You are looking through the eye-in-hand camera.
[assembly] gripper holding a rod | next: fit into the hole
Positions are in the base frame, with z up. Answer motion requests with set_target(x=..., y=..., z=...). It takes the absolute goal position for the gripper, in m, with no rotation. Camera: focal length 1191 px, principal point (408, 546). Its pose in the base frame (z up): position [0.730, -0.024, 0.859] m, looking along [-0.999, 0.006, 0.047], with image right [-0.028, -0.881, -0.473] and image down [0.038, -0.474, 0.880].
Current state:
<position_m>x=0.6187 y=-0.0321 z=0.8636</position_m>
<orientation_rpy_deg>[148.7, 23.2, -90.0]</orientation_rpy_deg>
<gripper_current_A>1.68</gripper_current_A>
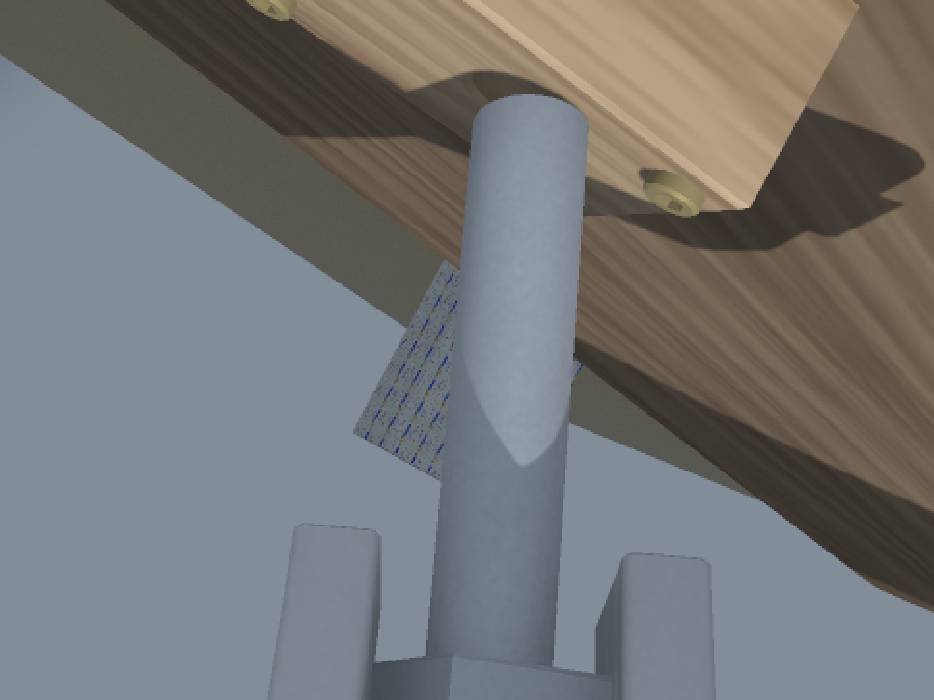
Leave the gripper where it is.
set_target(x=0.6187, y=-0.0321, z=0.8636)
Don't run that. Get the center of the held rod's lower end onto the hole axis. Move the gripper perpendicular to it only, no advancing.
set_target(x=0.6132, y=-0.0297, z=0.8636)
